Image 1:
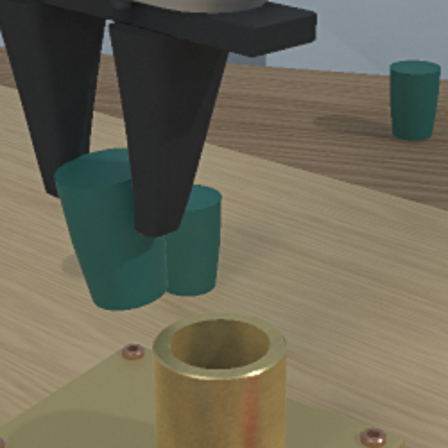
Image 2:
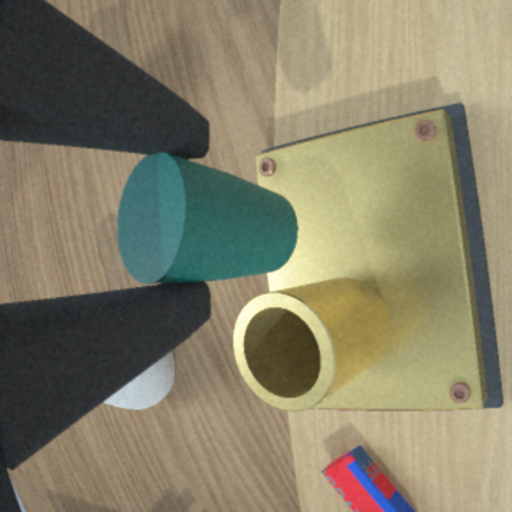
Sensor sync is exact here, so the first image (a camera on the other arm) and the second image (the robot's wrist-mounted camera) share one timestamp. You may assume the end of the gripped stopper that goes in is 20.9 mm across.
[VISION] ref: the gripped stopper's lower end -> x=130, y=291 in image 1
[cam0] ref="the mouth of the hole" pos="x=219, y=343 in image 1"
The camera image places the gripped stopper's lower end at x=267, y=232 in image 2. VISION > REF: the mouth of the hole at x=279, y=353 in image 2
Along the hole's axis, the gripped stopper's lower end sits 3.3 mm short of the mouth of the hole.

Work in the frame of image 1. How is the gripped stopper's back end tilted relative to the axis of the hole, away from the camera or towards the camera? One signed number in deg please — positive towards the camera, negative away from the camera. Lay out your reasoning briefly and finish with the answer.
If it were straight, the gripped stopper would be seen about 63° from end-on
It's seen about 63° from end-on
Its back end leans 63 - 63 = 0°
So: 0
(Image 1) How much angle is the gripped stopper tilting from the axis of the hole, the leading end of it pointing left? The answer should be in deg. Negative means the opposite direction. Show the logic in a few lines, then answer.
Leading end at x=130, y=291
30 mm back along its center line: x=104, y=169
If it were straight, that would be at x=125, y=167
The difference has a component of 20.1 px left
At about 4.62 px/mm, that's 20.1 / 4.62 = 4.4 mm
Its back end leans asin(4.4 / 30) = 8° that way, so its leading end points right
So: -8
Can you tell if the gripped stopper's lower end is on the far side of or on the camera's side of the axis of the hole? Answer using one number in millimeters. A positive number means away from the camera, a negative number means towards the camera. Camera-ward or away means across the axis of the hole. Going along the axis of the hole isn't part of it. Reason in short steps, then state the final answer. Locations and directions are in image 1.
Image 1: leading end at x=130, y=291, hole at x=219, y=343
Image 2: leading end at x=267, y=232, hole at x=279, y=353
Let g be the gap along the axis, d the offset away from image 1's camera, and s the offset to the right in image 1
s ≈ -19.2 mm
In image 1 it looks 11.9 mm out along the axis: 0.87 g + 0.49 d + 0.02 s = 11.9
In image 2 it looks -7.1 mm out along the axis: 0.61 g - 0.74 d - 0.28 s = -7.1
Solving: g = 3.2 mm, d = 19.5 mm
So: 19.5
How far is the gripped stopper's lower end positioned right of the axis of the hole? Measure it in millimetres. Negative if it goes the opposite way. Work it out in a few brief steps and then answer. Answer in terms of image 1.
Leading end at x=130, y=291, hole at x=219, y=343
Gap along the axis ≈ 3.3 mm
Pushed straight in, it lands at x=130, y=304
Its miss has a component of 87.5 px left
Scale that way ≈ 4.56 px/mm
Offset = 87.5 / 4.56 = 19.2 mm
So: -19.2
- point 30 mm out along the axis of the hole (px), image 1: x=217, y=213
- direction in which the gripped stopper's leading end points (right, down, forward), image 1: [0.15, 0.92, 0.36]
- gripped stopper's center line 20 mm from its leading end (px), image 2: x=195, y=223
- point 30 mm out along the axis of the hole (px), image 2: x=186, y=390
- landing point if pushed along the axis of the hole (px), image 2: x=275, y=232
